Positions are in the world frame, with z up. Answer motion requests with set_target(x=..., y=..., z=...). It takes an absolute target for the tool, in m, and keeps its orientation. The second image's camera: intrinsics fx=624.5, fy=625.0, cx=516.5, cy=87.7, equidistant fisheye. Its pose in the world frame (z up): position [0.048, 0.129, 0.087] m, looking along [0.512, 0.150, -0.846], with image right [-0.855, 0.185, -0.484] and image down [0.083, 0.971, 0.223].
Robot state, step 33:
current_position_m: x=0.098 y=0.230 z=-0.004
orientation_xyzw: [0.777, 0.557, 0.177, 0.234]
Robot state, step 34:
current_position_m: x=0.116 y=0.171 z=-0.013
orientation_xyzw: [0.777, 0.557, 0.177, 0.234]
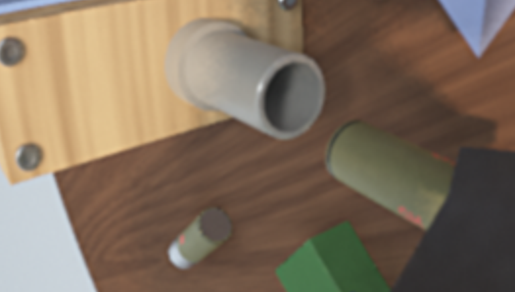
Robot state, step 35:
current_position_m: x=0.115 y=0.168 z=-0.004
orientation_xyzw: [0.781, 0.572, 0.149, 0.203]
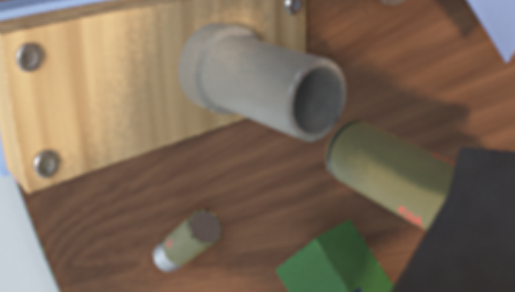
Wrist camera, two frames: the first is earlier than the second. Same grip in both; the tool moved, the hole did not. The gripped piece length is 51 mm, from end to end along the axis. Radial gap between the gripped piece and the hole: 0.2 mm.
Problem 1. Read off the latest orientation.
[0.781, 0.572, 0.149, 0.203]

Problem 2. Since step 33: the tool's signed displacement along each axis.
x=0.017 y=-0.062 z=0.000

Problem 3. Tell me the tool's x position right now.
0.115

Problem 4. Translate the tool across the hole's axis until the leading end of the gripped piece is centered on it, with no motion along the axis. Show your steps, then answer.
Now at x=0.115 y=0.168 z=-0.004
Move by x=-0.004 y=-0.012 z=0.007
x: 0.115 - 0.004 = 0.111
y: 0.168 - 0.012 = 0.156
z: -0.004 + 0.007 = 0.003
=> set_target(x=0.111, y=0.156, z=0.003)
